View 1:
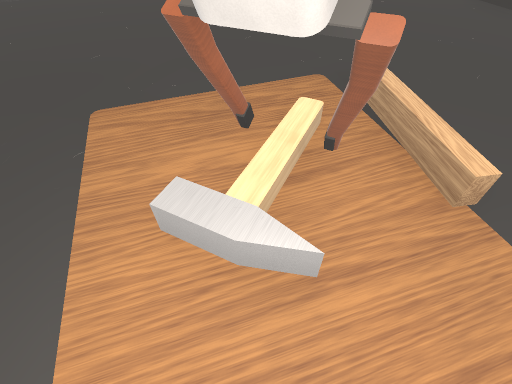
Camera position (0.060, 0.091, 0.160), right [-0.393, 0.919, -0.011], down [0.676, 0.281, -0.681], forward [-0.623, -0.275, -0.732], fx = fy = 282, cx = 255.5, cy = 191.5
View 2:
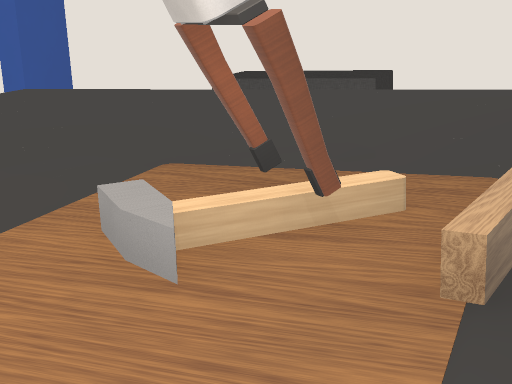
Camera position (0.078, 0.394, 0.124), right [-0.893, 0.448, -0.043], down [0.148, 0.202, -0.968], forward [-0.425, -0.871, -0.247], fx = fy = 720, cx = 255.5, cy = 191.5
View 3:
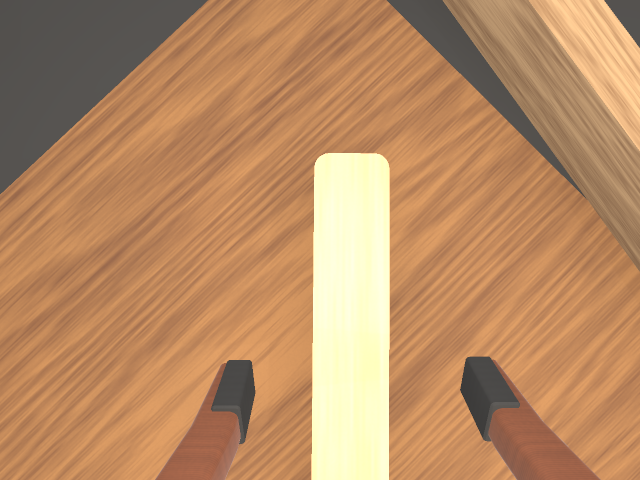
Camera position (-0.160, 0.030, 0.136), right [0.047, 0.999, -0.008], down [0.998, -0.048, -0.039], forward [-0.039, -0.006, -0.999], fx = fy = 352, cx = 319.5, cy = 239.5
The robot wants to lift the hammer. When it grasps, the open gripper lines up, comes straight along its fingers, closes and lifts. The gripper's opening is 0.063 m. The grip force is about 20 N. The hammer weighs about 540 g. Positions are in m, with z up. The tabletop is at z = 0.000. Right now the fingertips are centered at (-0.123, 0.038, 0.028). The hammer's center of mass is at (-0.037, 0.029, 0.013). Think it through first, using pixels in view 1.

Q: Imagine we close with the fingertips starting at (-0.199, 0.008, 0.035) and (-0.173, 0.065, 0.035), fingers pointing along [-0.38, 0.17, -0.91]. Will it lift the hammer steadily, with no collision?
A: Open fingertips: (283, 75) and (336, 99)
Their height above the table: 0.035 m
Way in: clear.
Between the pads: nothing. They close 0.014 m short of it.
Answer: No
